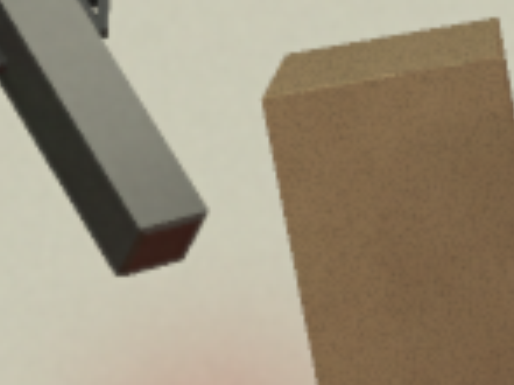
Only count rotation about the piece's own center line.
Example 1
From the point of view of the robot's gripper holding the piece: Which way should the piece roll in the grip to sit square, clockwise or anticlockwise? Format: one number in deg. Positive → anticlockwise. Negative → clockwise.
-13
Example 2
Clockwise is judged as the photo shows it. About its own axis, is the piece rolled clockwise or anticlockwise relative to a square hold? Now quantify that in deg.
13° clockwise
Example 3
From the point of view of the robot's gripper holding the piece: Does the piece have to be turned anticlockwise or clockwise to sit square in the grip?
Clockwise
